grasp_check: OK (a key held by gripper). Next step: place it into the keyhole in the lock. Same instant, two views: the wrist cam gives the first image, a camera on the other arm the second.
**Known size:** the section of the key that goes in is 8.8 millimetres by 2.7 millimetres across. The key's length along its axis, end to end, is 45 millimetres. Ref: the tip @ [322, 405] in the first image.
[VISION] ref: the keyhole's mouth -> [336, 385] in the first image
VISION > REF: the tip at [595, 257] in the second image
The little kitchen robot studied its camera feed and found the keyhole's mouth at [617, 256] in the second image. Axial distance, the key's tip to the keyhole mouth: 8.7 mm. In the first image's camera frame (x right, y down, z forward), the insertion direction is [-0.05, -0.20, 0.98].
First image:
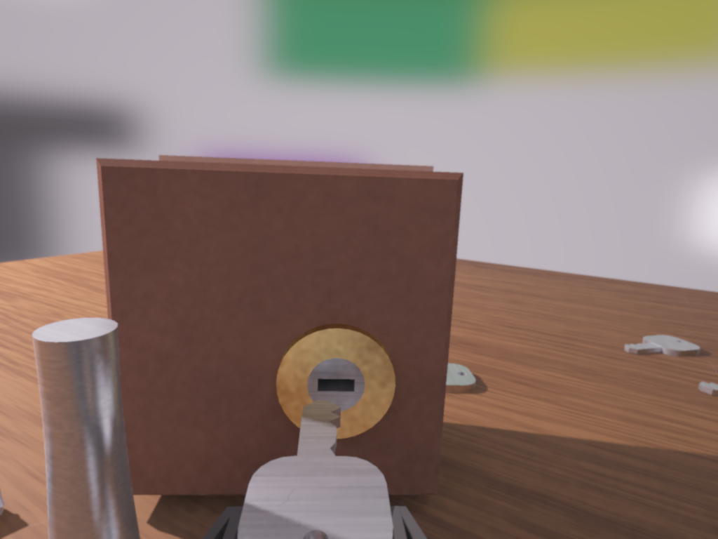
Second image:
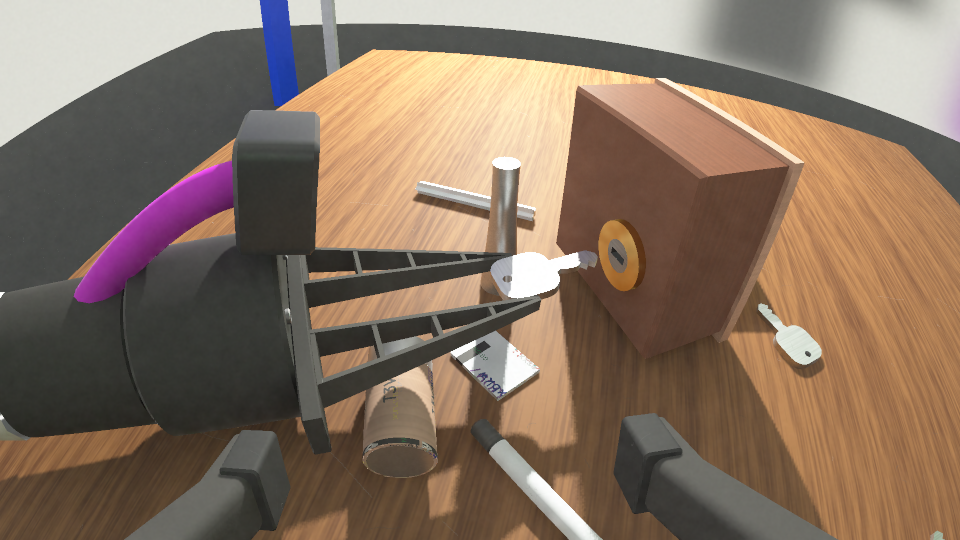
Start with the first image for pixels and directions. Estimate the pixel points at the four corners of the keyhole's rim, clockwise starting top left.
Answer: [317, 378], [354, 379], [354, 391], [317, 391]
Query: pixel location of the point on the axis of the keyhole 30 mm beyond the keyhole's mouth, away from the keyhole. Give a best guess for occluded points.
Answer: [337, 454]
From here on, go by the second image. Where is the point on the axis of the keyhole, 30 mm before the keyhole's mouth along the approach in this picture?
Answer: [555, 270]
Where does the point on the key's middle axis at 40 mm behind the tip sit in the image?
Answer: [508, 282]
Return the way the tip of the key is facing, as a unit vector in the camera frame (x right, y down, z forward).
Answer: [0.94, -0.26, 0.23]
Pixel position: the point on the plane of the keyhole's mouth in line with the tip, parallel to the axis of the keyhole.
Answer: [612, 253]
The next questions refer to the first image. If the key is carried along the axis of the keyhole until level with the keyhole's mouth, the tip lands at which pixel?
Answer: [323, 388]
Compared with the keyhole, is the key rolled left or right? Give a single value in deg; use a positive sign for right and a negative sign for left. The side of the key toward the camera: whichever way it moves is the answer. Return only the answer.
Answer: 0
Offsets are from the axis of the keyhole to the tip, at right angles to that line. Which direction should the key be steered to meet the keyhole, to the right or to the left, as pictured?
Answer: It should be steered to the right.
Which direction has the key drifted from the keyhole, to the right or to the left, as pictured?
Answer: It has drifted to the left.
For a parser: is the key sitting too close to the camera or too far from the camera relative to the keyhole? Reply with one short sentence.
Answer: It is too far from the camera.
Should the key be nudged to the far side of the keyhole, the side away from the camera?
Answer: No
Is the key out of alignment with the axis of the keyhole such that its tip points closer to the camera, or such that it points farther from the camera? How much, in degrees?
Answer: Closer, 4 degrees
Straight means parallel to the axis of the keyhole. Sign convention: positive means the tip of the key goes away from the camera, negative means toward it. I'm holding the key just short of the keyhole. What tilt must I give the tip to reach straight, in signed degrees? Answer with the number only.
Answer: 4
